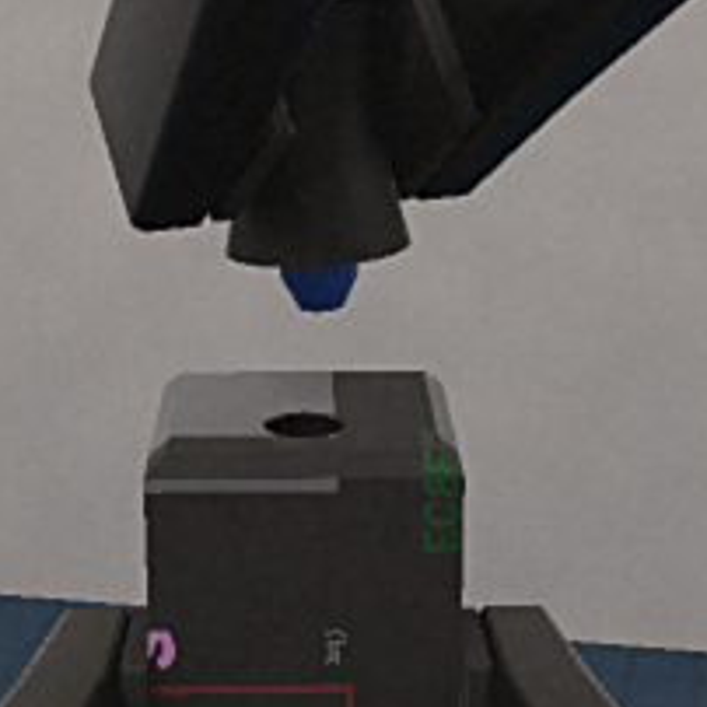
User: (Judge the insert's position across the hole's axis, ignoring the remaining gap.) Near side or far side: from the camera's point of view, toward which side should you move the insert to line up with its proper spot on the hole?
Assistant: Far side
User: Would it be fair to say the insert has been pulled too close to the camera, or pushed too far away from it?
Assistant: pulled
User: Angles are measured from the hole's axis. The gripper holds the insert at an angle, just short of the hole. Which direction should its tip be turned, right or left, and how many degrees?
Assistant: Left, 3.1 degrees
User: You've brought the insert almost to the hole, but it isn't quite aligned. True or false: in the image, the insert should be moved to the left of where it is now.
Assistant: True
